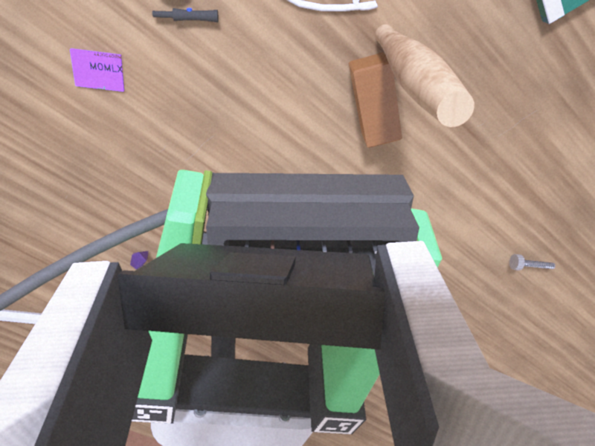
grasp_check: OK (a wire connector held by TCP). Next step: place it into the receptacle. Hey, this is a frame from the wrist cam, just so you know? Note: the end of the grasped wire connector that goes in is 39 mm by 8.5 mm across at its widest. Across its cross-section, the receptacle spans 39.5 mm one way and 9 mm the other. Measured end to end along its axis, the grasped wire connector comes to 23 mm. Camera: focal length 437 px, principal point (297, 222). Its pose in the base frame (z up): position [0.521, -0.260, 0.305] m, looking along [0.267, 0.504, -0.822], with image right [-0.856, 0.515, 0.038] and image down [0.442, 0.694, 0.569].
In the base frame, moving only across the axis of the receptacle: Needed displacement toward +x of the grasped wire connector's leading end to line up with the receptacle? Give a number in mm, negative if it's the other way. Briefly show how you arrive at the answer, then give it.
Move to the right ≈ 8.8 mm, along [-0.87, 0.49, 0.00]
Move further from the camera ≈ 4.4 mm, along [0.49, 0.87, 0.03]
x: 8.8 × -0.87 + 4.4 × 0.49 = -5.5 mm
=> -5.5
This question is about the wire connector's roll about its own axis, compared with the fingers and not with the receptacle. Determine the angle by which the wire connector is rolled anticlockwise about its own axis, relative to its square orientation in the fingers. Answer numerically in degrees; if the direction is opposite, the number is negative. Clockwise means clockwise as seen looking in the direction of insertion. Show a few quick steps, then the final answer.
Across its leading end, its midline runs from (178, 262) to (368, 274)
Square in the fingers, that would run from (179, 271) to (368, 265)
So it's rolled about 6° clockwise
=> -6
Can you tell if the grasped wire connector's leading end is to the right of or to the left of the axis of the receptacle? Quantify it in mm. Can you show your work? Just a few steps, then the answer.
Leading end at (271, 268), receptacle at (312, 256)
Gap along the axis ≈ 9.3 mm
Pushed straight in, it lands at (272, 241)
Its miss has a component of 39.3 px to the left
Scale that way ≈ 4.47 px/mm
Offset = 39.3 / 4.47 = 8.8 mm
=> left, 8.8 mm
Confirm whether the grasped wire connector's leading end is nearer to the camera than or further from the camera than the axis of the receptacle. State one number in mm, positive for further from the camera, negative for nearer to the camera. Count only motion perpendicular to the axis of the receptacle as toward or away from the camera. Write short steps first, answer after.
Leading end at (271, 268), receptacle at (312, 256)
Gap along the axis ≈ 9.3 mm
Pushed straight in, it lands at (272, 241)
Its miss has a component of 16.0 px nearer to the camera
Scale that way ≈ 3.6 px/mm
Offset = 16.0 / 3.6 = 4.4 mm
=> -4.4
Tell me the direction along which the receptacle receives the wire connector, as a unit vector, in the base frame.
[0.01, 0.03, -1.00]
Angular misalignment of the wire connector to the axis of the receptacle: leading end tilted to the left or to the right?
right
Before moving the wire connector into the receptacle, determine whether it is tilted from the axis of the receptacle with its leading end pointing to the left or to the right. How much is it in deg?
right, 7 degrees
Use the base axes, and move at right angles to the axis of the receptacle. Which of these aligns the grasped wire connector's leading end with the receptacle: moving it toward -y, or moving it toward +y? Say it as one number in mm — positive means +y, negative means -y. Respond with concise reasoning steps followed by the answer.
Move to the right ≈ 8.8 mm, along [-0.87, 0.49, 0.00]
Move further from the camera ≈ 4.4 mm, along [0.49, 0.87, 0.03]
y: 8.8 × 0.49 + 4.4 × 0.87 = 8.1 mm
=> 8.1
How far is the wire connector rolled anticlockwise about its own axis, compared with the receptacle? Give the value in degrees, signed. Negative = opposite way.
0
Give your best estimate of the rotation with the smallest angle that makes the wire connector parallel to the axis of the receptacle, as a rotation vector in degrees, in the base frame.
[-24, 5, 0]
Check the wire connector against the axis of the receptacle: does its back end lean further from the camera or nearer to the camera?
nearer
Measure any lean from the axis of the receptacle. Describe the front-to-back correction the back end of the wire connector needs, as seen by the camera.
Leaning away from the camera
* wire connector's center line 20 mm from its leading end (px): (251, 303)
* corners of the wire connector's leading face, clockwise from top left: (178, 242), (370, 254), (367, 295), (179, 282)
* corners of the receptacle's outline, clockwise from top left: (223, 239), (401, 240), (395, 271), (225, 271)
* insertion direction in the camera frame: [-0.03, -0.54, 0.84]
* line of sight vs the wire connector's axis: 19 degrees
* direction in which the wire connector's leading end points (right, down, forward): [0.10, -0.18, 0.98]
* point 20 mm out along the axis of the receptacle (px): (318, 320)
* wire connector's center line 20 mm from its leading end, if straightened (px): (269, 345)
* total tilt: 24 degrees
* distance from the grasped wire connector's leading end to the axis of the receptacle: 9.8 mm
